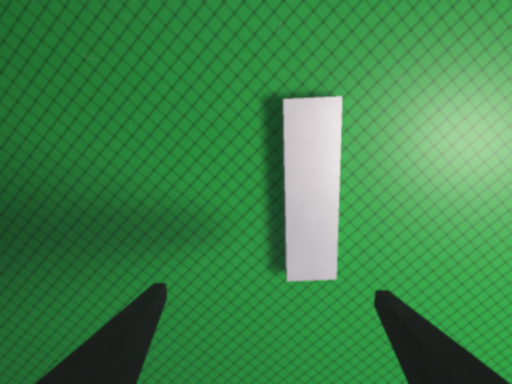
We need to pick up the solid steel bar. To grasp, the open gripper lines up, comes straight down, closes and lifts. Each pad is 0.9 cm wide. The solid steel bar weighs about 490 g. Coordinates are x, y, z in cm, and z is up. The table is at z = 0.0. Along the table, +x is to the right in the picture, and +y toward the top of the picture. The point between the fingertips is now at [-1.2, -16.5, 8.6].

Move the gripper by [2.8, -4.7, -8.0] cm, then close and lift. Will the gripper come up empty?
Yes.

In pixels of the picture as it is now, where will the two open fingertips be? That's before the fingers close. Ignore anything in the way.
[237, 282] and [367, 287]
